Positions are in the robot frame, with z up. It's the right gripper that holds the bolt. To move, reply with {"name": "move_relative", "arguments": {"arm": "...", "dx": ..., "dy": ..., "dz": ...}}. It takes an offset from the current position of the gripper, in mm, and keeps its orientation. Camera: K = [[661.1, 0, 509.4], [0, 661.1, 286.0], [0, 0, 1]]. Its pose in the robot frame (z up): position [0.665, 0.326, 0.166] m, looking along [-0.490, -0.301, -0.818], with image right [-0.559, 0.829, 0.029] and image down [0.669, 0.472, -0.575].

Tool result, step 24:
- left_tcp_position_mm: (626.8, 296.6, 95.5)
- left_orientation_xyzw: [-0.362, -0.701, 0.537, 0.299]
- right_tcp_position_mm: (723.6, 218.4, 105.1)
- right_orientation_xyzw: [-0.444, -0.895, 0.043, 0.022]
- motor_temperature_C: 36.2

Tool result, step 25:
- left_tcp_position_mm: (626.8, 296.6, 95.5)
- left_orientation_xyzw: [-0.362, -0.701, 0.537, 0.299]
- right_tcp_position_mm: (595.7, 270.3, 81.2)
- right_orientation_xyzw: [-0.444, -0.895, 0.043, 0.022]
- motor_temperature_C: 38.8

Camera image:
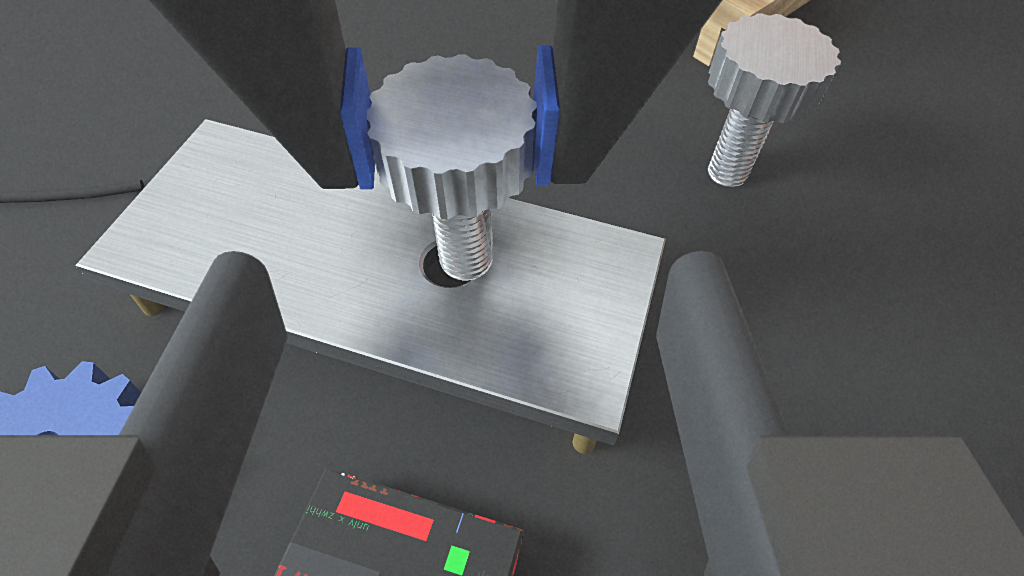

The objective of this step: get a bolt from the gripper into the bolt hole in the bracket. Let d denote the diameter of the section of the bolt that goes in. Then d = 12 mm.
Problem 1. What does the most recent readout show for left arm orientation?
[-0.362, -0.701, 0.537, 0.299]
